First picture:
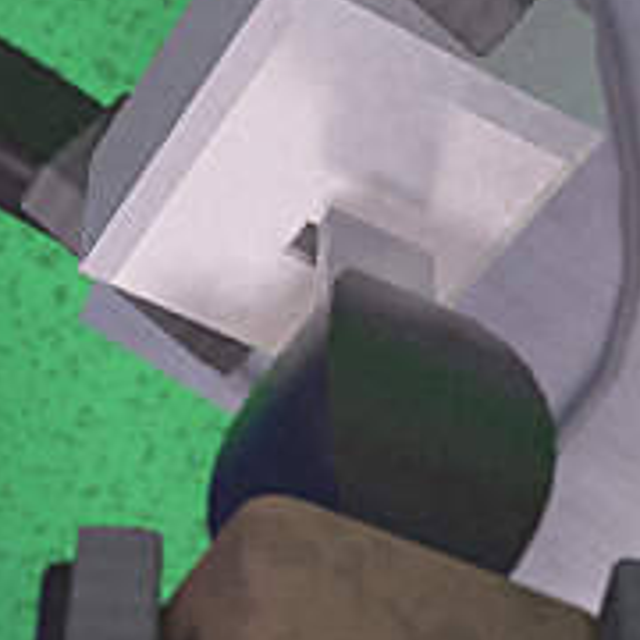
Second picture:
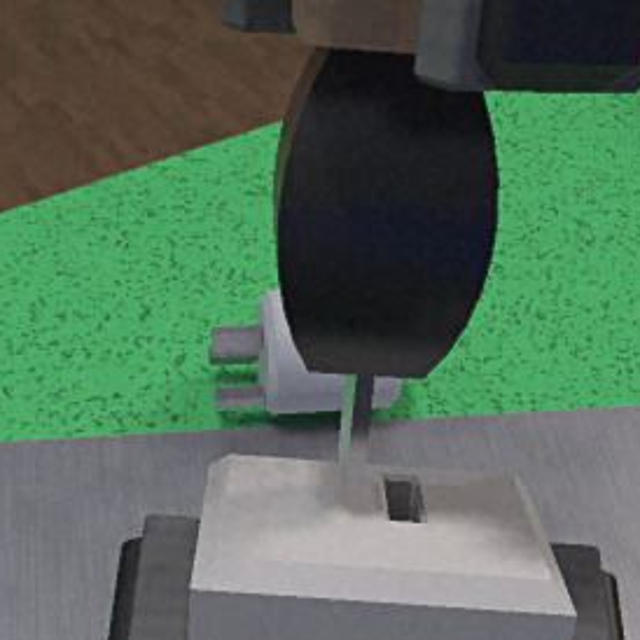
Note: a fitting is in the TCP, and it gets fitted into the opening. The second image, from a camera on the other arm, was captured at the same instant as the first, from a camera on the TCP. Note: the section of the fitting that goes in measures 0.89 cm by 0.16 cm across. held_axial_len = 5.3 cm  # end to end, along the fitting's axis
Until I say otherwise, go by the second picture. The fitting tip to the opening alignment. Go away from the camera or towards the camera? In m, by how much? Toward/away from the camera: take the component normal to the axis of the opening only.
0.0020 m away
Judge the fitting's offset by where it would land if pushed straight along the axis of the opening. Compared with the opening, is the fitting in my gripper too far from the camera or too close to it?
It's too close to the camera.
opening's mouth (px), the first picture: [356, 264]
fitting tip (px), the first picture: [376, 235]
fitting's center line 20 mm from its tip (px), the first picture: [377, 435]
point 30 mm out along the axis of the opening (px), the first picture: [355, 569]
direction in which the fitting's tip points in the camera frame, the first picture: [0.03, -0.80, 0.60]
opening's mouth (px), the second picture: [402, 497]
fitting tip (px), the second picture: [349, 473]
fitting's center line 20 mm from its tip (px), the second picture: [373, 247]
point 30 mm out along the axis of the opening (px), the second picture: [445, 155]
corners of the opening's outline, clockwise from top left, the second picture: [383, 475], [413, 477], [422, 521], [390, 518]
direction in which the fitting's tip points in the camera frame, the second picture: [-0.07, 0.87, 0.48]
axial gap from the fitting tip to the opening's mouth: 0.0026 m
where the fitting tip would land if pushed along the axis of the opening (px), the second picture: [347, 499]
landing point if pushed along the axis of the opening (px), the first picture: [376, 211]
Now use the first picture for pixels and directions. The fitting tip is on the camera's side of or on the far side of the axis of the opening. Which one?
camera's side
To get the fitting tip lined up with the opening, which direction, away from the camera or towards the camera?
away
